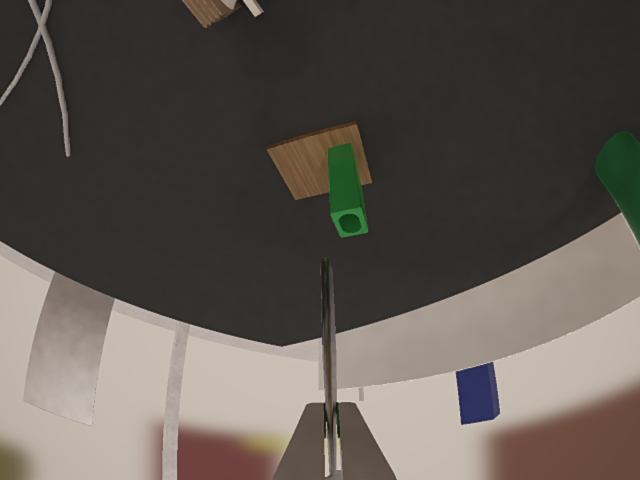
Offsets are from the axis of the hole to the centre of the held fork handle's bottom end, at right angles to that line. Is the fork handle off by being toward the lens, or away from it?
Away from the lens, 6.9 mm.
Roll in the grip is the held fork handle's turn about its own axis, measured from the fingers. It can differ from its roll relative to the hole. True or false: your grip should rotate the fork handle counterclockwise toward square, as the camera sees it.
False
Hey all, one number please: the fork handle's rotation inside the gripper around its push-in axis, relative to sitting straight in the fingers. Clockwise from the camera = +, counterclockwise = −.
-20°
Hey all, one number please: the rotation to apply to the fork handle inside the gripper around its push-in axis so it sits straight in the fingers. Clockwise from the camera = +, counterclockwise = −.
20°
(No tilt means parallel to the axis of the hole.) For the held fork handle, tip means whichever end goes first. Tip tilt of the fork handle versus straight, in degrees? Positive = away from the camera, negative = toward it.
+3°
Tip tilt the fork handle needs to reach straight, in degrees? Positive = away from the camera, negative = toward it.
-3°
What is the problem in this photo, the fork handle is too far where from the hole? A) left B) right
A
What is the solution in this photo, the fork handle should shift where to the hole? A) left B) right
B
